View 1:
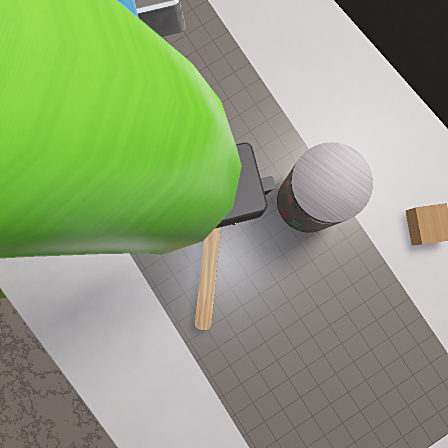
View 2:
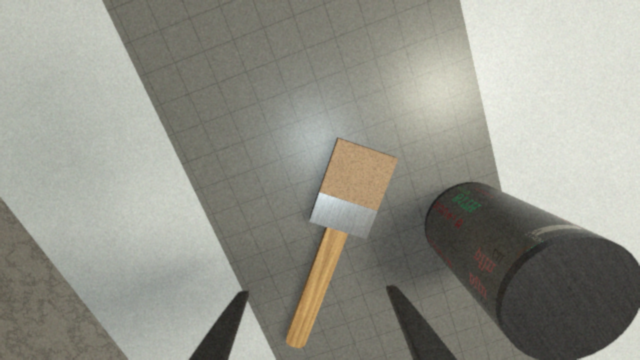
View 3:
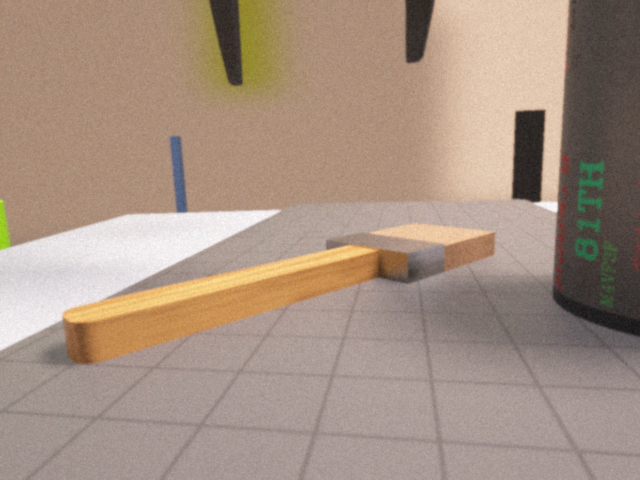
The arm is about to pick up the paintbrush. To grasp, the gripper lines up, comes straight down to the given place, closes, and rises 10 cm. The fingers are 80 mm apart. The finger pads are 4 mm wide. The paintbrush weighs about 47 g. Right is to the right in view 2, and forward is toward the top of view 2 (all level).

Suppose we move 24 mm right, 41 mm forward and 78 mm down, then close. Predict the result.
It's held firmly, and lifts cleanly.

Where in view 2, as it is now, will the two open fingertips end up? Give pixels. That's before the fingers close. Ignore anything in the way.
(296, 188) and (395, 185)

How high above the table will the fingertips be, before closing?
9 mm

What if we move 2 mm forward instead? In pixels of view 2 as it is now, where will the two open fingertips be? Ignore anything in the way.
(248, 290) and (386, 285)

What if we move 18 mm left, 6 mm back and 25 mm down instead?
(229, 278) and (349, 273)

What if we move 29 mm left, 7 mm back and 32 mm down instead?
(217, 274) and (333, 270)
